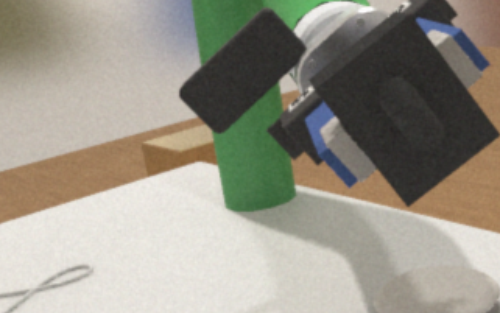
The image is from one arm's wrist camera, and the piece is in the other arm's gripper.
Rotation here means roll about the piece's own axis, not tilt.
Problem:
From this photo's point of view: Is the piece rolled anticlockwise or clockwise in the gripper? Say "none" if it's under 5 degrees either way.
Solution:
none
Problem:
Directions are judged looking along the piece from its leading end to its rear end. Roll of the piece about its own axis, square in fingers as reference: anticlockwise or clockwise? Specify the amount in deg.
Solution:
Clockwise, 4 degrees
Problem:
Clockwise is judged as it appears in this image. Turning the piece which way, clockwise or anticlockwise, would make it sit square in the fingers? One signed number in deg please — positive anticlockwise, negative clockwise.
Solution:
4
